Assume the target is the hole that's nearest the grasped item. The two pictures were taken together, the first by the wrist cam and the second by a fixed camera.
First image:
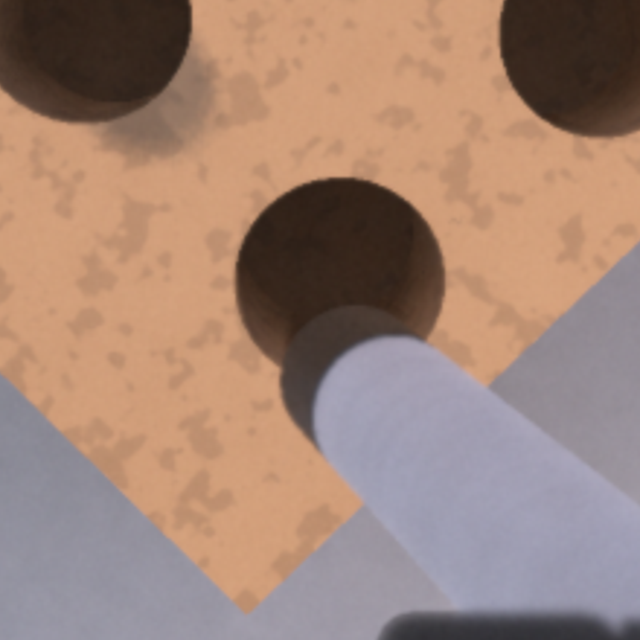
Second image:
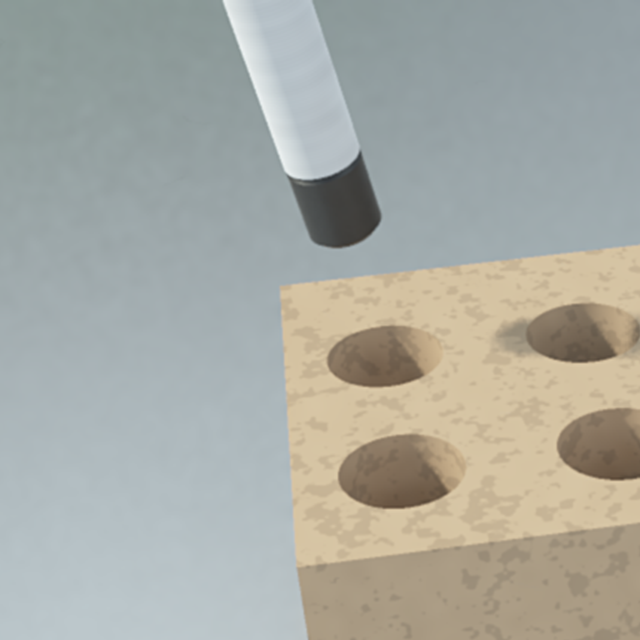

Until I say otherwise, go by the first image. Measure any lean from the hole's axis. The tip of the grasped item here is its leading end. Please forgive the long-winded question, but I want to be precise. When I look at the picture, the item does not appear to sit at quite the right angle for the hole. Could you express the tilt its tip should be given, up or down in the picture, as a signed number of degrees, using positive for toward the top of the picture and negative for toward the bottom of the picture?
-3.8°
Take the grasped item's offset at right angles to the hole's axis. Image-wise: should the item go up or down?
Up
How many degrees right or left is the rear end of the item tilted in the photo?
11.0° right.
